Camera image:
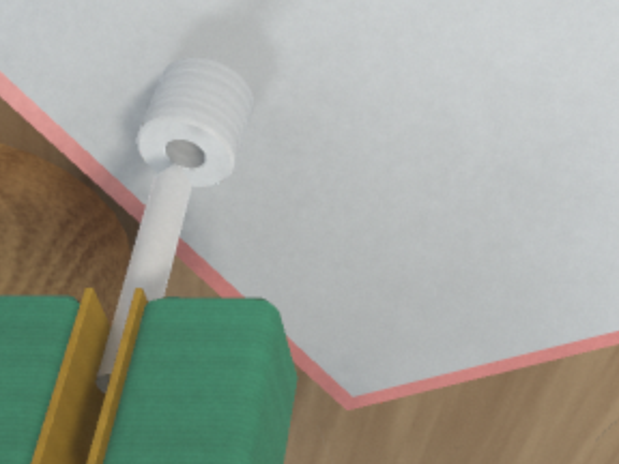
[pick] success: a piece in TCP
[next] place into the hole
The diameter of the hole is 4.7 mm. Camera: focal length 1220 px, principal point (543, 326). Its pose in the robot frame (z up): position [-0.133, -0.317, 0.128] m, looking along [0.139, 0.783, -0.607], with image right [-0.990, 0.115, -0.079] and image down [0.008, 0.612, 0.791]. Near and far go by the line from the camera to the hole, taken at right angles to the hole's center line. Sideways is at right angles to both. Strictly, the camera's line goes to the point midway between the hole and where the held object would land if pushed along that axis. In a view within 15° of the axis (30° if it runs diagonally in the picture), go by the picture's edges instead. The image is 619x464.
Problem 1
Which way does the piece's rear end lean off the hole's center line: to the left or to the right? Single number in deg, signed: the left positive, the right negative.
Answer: -4

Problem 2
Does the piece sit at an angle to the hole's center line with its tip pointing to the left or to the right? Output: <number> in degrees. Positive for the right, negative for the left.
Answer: -4

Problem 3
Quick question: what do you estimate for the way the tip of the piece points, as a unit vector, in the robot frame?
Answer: [0.07, -0.01, -1.00]

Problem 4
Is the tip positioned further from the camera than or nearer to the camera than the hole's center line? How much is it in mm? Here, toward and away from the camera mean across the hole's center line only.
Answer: Nearer, 2 mm

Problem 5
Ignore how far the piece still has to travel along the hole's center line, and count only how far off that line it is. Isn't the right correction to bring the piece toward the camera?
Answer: No

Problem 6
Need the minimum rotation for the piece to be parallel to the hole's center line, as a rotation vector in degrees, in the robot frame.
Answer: [0, 4, 0]

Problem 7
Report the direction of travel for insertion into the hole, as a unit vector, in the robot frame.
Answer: [0.00, 0.00, -1.00]
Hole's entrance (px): (185, 155)
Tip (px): (176, 168)
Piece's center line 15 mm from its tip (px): (149, 269)
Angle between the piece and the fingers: 0°

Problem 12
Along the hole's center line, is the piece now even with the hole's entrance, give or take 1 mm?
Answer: No
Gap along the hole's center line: 4 mm
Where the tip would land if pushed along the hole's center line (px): (185, 145)
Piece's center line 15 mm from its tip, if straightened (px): (139, 269)
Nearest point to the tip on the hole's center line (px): (176, 178)
